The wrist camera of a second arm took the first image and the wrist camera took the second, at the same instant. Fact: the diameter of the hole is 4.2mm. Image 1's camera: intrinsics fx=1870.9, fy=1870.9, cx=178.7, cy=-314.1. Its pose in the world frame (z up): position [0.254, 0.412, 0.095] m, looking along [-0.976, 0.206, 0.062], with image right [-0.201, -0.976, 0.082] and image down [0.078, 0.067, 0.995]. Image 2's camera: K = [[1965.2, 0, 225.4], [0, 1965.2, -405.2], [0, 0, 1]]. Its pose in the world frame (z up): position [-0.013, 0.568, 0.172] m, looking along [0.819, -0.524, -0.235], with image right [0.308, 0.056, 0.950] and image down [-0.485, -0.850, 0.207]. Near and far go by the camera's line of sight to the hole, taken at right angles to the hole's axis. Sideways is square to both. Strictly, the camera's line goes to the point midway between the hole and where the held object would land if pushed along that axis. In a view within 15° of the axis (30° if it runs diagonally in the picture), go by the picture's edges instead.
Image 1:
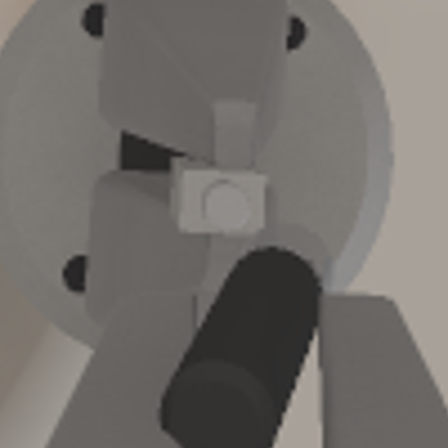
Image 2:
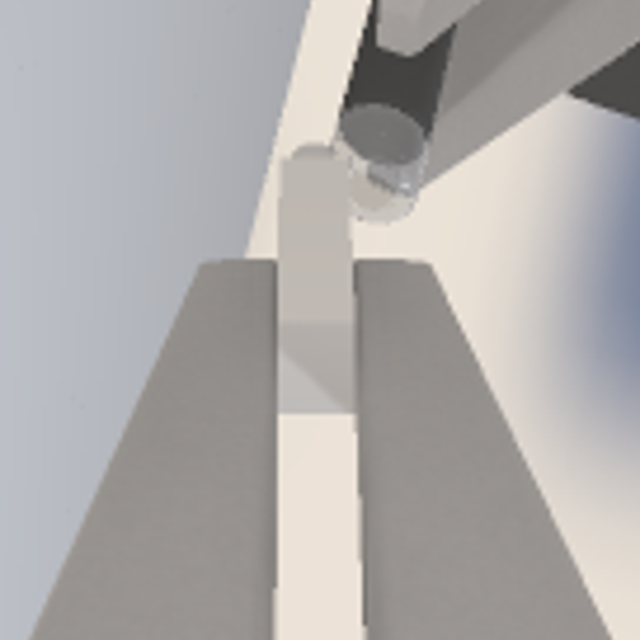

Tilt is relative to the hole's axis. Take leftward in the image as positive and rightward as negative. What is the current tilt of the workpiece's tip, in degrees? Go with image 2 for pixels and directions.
9.7°
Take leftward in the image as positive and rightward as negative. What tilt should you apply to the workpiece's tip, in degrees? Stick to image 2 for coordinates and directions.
-9.7°
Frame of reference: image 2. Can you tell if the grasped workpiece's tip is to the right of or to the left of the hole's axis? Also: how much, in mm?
Left, 4.9 mm
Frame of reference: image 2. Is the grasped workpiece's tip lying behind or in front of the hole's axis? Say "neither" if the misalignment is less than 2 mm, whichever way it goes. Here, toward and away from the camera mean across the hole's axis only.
In front
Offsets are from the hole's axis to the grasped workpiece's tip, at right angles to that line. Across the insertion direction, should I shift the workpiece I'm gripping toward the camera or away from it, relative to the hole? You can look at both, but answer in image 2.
I should shift it away from the camera.
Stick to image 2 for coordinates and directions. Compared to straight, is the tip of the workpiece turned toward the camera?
No
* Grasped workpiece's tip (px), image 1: (226, 207)
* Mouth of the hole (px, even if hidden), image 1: (287, 269)
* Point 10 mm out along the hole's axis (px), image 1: (303, 233)
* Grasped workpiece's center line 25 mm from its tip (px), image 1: (209, 187)
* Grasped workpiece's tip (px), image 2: (313, 162)
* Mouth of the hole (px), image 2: (367, 191)
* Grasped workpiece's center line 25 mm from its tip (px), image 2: (316, 364)
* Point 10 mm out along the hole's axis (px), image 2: (343, 285)
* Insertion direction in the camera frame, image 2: [0.25, -0.50, 0.83]
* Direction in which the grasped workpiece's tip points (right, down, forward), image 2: [0.04, -0.28, 0.96]
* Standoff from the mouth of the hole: 3.3 mm
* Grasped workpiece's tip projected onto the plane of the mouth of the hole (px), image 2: (322, 133)
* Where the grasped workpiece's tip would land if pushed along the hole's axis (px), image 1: (219, 218)
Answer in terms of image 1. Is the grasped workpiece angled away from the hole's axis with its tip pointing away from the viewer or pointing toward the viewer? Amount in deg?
Toward, 17.7°
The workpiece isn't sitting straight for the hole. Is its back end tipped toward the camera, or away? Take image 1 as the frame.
Away
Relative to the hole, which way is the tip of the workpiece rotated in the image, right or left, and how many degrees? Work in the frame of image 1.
Right, 6.9 degrees
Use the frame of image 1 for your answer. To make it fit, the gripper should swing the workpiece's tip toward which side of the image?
Left
